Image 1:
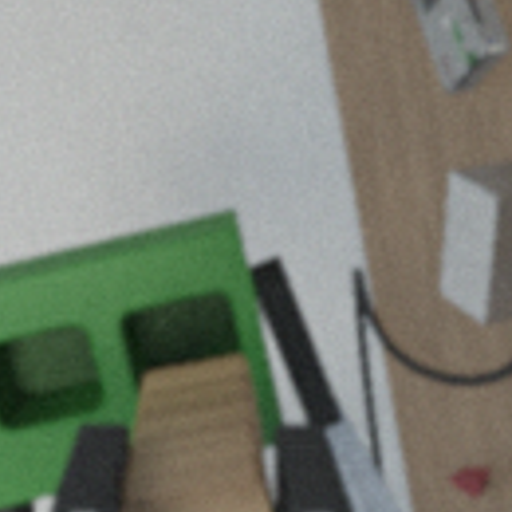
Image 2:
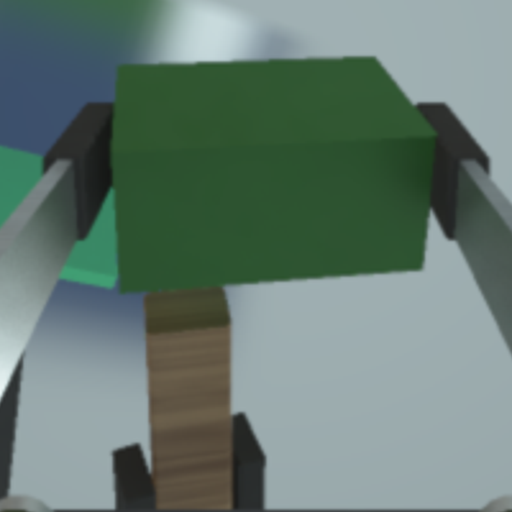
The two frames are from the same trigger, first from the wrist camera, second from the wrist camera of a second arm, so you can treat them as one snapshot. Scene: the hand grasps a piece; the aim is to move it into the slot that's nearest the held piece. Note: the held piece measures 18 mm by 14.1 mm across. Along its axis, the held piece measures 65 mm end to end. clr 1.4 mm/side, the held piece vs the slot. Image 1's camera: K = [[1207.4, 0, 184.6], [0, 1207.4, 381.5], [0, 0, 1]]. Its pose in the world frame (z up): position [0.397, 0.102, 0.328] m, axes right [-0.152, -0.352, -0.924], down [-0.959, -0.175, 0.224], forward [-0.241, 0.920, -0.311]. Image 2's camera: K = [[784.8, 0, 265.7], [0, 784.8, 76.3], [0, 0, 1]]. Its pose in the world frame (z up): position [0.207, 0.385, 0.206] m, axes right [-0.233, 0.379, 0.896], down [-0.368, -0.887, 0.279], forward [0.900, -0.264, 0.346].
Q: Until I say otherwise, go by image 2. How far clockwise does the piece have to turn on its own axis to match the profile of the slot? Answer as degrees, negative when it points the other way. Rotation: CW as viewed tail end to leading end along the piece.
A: -2
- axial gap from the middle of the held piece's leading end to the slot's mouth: 16.8 mm
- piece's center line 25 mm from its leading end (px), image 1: (201, 446)
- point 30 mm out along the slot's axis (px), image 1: (180, 388)
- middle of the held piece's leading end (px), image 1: (202, 402)
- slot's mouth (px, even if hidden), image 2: (192, 223)
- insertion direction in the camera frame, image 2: [0.02, -0.93, -0.37]
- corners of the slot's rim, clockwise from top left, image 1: (117, 315), (228, 289), (249, 377), (139, 402)
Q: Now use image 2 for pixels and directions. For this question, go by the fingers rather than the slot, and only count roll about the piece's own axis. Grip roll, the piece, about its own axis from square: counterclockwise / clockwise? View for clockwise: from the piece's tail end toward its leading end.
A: counterclockwise
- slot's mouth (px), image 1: (183, 347)
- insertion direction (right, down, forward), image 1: [0.02, -0.25, 0.97]
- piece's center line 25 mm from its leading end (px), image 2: (188, 399)
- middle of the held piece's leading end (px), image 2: (186, 308)
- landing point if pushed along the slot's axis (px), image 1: (202, 378)
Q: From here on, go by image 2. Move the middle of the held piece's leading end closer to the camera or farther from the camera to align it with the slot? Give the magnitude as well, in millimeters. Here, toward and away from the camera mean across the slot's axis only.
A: 6.7 mm farther
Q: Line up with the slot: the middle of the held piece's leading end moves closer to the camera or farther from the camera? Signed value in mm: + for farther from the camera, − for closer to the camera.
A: 6.7
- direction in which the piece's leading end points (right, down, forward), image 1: [0.02, -0.25, 0.97]
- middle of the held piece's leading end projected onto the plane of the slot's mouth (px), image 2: (185, 241)
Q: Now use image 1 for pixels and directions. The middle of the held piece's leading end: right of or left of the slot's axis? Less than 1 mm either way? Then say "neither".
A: right
